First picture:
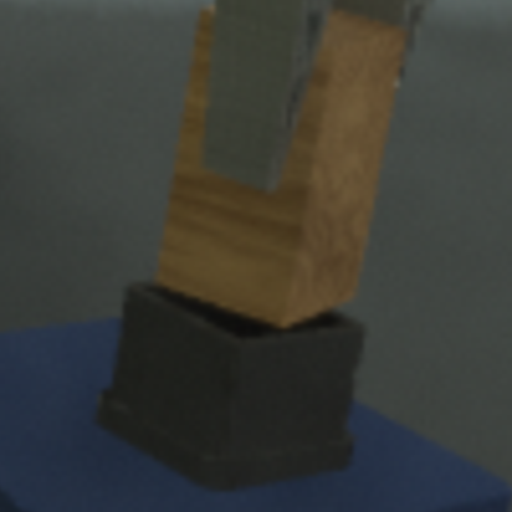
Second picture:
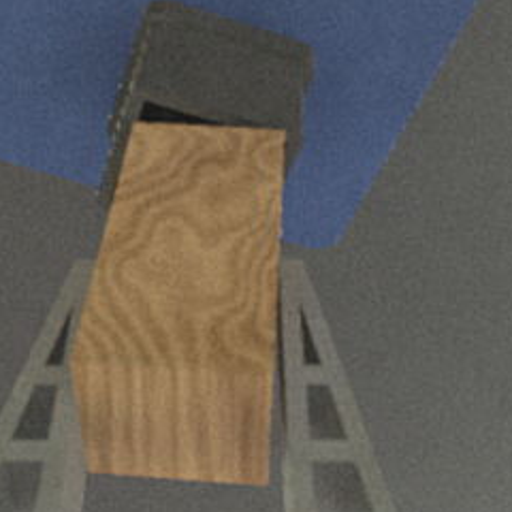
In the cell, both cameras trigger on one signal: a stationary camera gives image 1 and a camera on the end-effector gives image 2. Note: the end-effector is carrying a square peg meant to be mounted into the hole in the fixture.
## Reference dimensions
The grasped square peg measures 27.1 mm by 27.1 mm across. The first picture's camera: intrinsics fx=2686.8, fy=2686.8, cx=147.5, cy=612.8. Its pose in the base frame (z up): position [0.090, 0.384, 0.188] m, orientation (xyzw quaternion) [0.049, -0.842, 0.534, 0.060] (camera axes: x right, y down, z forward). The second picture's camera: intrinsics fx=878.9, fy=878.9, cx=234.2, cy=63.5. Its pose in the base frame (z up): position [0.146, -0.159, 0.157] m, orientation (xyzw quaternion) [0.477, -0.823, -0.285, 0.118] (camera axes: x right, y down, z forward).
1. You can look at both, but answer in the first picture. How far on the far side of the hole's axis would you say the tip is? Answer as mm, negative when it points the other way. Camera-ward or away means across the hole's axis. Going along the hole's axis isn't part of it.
3
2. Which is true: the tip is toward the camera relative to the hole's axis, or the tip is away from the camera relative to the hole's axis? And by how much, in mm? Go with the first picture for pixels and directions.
3 mm away
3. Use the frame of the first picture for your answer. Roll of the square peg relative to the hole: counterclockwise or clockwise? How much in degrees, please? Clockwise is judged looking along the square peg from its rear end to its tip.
18 deg counterclockwise
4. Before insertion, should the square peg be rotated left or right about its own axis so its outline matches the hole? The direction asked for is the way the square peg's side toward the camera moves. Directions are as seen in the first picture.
left
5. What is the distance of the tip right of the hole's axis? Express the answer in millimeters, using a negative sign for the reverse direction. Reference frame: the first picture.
1
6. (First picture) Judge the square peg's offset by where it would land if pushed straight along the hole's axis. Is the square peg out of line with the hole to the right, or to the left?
right
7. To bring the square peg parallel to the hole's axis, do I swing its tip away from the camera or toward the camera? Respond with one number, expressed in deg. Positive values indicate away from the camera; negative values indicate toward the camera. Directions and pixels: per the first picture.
0
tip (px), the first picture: (256,290)
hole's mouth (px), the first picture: (246,305)
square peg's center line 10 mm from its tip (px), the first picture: (265,238)
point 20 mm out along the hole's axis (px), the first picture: (265,201)
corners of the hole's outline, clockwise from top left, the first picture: (142,287), (252,274), (351,324), (240,339)
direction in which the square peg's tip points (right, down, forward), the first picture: [-0.15, 0.89, 0.42]
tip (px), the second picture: (210,182)
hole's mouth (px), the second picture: (195,173)
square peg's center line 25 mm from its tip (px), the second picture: (194,286)
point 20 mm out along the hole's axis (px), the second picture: (182,252)
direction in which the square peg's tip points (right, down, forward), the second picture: [0.08, -0.58, 0.81]
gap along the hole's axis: 2 mm
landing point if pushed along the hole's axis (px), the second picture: (211,173)
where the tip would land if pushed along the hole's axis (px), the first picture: (254,302)
